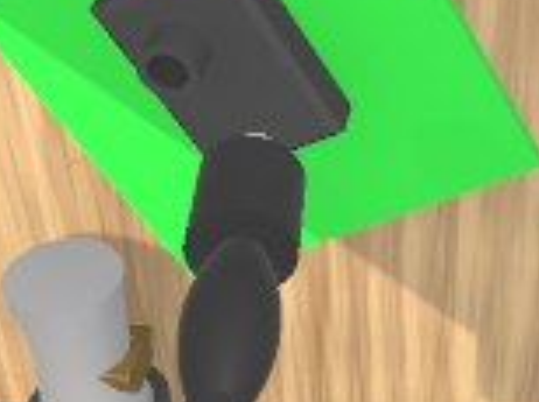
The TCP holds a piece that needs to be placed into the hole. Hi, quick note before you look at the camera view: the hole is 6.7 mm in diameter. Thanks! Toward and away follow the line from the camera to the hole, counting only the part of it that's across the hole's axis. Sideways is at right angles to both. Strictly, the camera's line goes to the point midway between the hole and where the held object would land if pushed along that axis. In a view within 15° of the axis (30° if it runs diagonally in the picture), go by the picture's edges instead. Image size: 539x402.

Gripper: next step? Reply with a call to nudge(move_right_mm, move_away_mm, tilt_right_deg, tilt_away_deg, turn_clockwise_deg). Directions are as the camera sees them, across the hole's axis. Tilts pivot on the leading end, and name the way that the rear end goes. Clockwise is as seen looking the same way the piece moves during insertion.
nudge(-17.2, 10.3, -7, 4, 0)
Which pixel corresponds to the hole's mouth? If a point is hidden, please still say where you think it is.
[167, 72]
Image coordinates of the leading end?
[257, 148]
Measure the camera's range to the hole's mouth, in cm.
21.3 cm
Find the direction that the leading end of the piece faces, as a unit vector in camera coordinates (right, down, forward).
[-0.11, -0.63, 0.77]
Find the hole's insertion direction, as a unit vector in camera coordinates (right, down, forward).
[0.04, -0.64, 0.77]
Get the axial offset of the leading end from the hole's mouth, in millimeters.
21.1 mm
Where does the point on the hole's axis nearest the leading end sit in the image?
[127, 147]
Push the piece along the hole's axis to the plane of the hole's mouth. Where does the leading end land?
[286, 73]
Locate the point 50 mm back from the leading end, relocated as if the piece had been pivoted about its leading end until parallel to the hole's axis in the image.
[161, 391]
